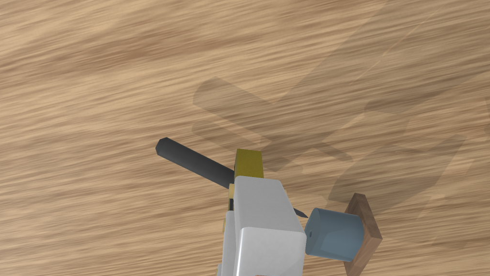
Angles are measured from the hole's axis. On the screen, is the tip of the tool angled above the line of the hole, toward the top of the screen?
No
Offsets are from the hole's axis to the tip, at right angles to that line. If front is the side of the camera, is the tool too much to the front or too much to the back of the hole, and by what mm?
Too much to the front, 5.5 mm.
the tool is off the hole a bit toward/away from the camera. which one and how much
toward, 5.5 mm
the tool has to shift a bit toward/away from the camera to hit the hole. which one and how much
away, 5.5 mm
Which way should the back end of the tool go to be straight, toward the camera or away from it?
Away from the camera, by 11.2°.
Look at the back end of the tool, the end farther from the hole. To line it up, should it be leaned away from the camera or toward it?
Away
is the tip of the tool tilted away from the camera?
yes
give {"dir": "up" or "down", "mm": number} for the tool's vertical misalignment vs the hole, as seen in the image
{"dir": "up", "mm": 7.0}
